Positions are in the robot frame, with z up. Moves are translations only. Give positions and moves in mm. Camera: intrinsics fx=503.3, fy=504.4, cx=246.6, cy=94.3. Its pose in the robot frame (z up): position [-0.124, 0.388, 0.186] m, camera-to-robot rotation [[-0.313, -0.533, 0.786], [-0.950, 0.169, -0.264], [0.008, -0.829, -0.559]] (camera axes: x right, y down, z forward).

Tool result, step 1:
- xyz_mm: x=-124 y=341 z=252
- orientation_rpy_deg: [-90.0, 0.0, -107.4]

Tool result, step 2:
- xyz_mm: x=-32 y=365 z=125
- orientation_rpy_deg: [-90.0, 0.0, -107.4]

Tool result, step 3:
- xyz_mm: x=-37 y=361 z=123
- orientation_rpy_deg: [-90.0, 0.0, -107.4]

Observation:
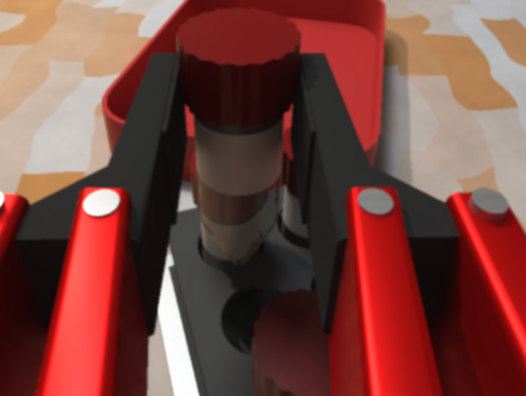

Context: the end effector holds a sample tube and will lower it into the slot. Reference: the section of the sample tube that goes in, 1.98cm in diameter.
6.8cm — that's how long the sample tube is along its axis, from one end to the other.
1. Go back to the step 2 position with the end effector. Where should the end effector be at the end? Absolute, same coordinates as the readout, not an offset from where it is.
x=-32 y=365 z=125
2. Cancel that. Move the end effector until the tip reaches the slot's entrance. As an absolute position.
x=-39 y=355 z=94
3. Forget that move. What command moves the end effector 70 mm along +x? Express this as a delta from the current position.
x=70 y=0 z=0
